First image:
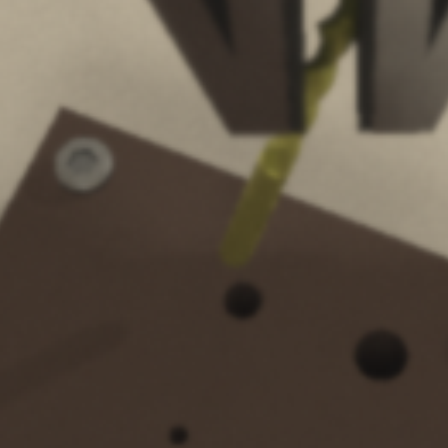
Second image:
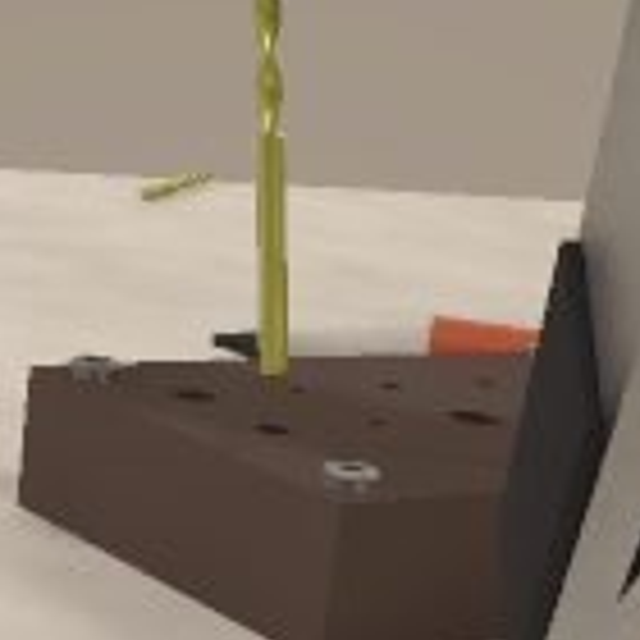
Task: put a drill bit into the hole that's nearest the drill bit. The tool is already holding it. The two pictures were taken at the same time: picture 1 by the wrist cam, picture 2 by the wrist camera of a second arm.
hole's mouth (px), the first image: x=242, y=299
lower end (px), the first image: x=234, y=252
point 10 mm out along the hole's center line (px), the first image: x=236, y=261
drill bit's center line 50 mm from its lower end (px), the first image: x=334, y=33
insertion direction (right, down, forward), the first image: [0.00, 0.45, 0.89]
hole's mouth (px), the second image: x=274, y=429
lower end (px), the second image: x=274, y=375
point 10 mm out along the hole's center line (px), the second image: x=286, y=338
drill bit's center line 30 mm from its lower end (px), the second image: x=268, y=84
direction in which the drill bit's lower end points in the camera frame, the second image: [0.03, 0.98, 0.19]
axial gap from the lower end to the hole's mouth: 6.3 mm
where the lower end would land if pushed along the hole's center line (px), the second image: x=267, y=433
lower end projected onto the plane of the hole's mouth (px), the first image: x=237, y=276
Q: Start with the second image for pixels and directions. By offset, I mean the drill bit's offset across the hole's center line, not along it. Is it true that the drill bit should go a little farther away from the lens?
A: Yes
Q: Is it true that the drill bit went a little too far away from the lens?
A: No
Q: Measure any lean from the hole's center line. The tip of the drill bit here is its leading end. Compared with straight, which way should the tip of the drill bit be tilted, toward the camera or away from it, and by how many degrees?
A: Away from the camera, 8°
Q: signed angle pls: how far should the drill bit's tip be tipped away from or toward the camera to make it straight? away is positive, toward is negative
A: +8°
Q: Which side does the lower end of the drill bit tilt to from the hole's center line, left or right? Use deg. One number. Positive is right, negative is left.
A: +9
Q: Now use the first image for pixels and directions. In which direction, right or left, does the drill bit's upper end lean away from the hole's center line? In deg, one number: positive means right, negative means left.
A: +11
